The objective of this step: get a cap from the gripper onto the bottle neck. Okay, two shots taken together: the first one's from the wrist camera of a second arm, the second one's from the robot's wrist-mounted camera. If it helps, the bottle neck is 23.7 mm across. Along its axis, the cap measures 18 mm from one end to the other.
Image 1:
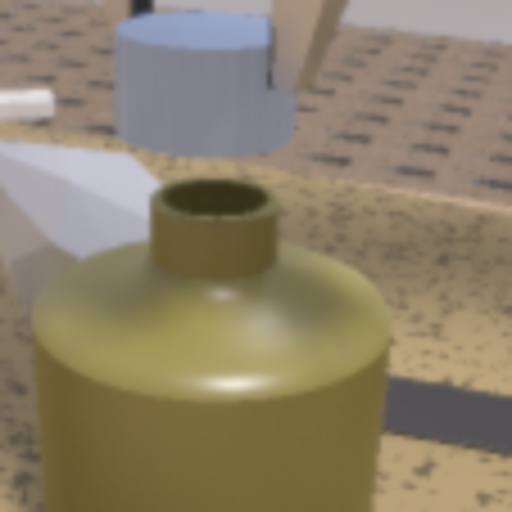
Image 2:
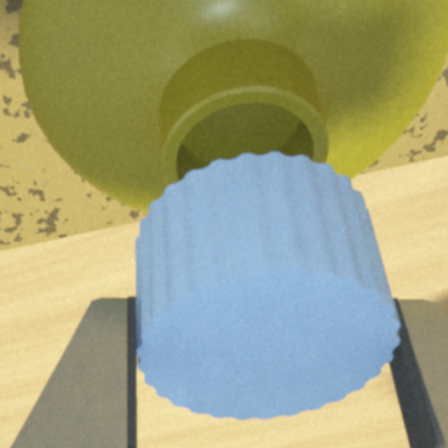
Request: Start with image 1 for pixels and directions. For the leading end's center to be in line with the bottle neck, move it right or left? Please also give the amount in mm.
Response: Right, 2.1 mm
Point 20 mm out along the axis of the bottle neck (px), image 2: (258,266)
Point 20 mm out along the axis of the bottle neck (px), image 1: (217,90)
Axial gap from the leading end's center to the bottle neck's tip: 13.3 mm
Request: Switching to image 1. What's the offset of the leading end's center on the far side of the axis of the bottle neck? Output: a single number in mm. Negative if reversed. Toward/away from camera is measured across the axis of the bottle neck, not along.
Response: -2.3
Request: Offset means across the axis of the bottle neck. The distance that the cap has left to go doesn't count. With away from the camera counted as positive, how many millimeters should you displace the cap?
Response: 2.3 mm
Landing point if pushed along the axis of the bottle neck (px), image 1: (203,201)
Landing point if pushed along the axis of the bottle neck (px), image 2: (241,178)
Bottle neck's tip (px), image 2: (244,161)
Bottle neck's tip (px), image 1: (215,197)
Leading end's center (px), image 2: (250,245)
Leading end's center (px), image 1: (204,130)
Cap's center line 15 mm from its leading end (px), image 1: (206,47)
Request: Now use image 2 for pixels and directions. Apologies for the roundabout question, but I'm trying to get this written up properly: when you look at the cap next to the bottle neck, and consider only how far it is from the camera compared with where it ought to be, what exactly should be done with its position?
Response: Move it closer to the camera
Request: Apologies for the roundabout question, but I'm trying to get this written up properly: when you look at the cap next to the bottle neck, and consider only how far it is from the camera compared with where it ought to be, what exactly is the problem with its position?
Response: It's too far from the camera
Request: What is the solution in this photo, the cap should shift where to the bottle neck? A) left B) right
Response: B
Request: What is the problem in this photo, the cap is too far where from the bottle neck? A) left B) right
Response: A
